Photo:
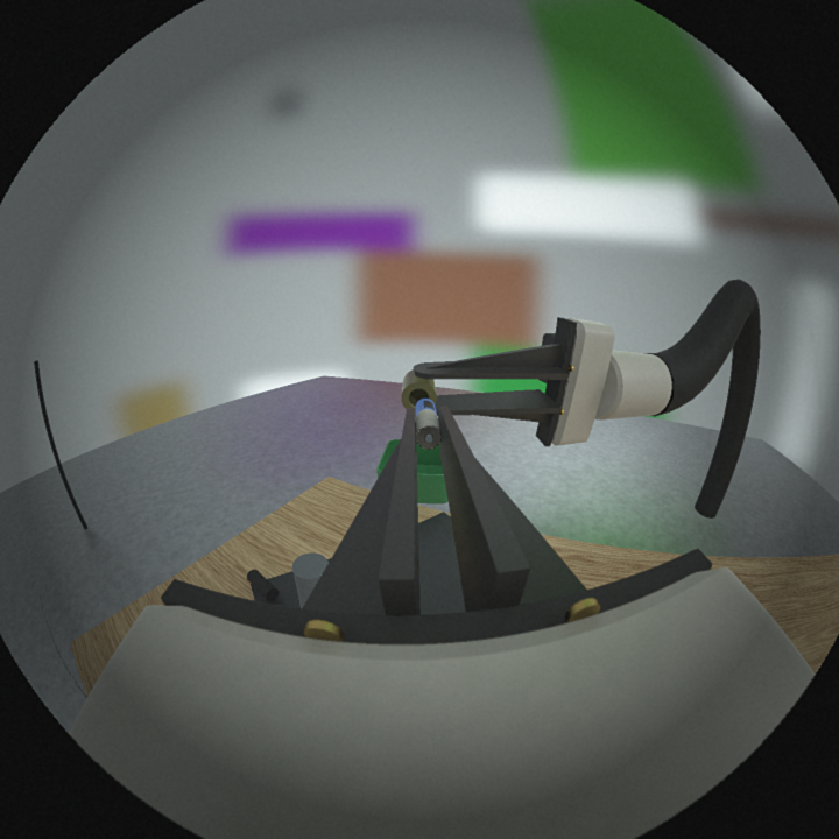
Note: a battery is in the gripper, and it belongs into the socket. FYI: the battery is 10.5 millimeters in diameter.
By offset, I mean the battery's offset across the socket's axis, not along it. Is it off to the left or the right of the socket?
right

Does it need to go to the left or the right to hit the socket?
left

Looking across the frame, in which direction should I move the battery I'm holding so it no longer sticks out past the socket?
To the left.

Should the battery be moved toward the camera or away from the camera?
away from the camera

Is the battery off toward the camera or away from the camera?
toward the camera

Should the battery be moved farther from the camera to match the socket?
Yes

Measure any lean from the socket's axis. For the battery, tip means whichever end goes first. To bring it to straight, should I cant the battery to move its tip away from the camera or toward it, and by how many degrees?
Tip toward the camera, 10°

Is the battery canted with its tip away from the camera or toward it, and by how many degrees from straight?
Tip away from the camera, 10°
